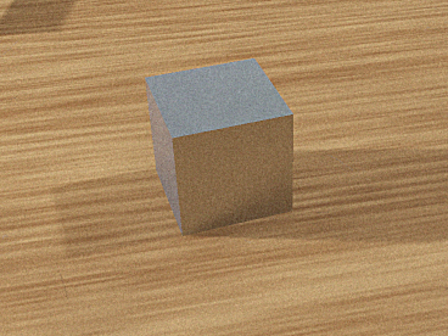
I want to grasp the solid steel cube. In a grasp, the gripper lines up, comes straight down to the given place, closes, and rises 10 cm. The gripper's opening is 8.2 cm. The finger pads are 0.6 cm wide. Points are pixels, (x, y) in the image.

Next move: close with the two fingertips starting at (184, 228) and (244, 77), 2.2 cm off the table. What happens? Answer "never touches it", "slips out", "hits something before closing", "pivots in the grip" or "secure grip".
secure grip
